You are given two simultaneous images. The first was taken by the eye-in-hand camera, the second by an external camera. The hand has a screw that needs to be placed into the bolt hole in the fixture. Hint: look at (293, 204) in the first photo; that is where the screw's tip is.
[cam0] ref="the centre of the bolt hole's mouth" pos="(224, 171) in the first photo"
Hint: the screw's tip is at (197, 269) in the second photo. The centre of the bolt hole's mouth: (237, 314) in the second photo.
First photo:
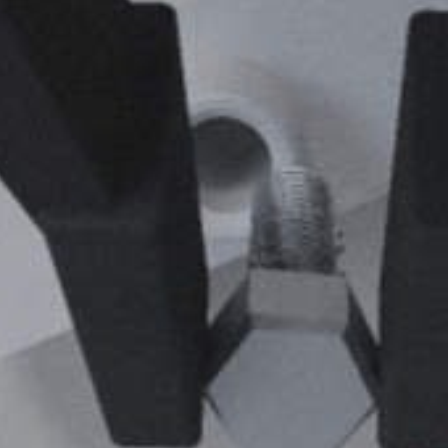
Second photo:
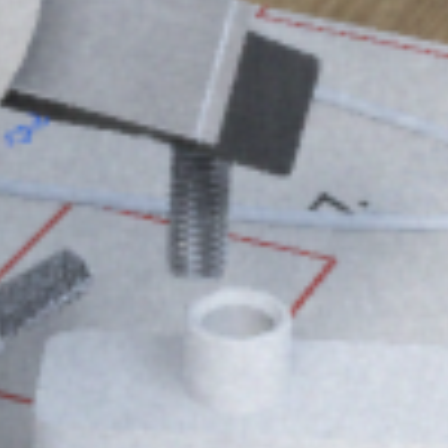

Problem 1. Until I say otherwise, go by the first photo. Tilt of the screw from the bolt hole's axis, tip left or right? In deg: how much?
left, 1 degree
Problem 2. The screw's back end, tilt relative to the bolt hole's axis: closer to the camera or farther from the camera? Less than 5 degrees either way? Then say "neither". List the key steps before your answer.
Tip at (293, 204)
30 mm back along its center line: (291, 344)
If it were straight, that would be at (287, 330)
The difference has a component of 13.4 px farther from the camera
At about 9.22 px/mm, that's 13.4 / 9.22 = 1.5 mm
Its back end leans asin(1.5 / 30) = 3° that way, so its tip points closer to the camera
Answer: neither
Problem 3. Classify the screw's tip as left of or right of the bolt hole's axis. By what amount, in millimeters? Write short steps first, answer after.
Tip at (293, 204), bolt hole at (224, 171)
Gap along the axis ≈ 5.2 mm
Pushed straight in, it lands at (294, 186)
Its miss has a component of 72.0 px right
Scale that way ≈ 8.48 px/mm
Offset = 72.0 / 8.48 = 8.5 mm
Answer: right, 8.5 mm
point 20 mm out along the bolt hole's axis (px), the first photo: (212, 245)
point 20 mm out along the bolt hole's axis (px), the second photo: (240, 205)
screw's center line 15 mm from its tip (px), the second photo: (200, 185)
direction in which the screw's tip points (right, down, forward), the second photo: [-0.07, 0.88, 0.47]
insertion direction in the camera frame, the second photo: [-0.07, 0.86, 0.51]
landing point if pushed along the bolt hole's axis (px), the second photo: (196, 297)
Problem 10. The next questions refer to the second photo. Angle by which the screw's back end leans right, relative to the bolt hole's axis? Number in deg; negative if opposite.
1
